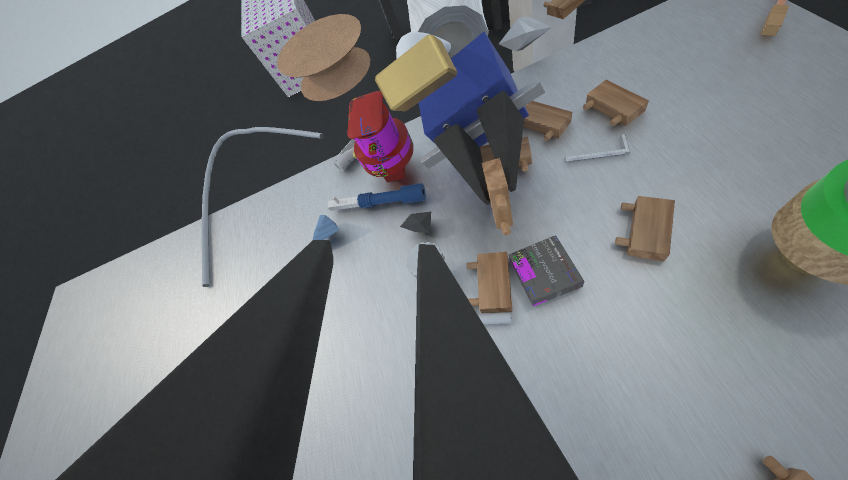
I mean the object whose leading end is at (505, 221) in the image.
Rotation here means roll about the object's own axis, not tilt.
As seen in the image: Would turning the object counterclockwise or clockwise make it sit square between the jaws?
counterclockwise
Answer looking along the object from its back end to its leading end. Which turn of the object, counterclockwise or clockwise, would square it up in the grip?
clockwise
